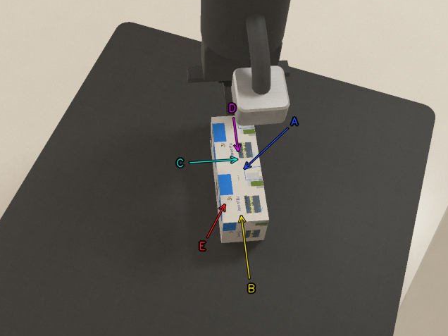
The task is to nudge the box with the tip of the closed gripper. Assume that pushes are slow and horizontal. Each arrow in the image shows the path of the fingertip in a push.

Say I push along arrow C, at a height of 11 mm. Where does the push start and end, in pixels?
From [189, 162] to [236, 159]

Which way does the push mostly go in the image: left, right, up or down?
right

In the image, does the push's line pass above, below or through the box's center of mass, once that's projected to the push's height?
Above it

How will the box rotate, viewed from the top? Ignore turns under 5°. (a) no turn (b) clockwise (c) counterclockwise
b
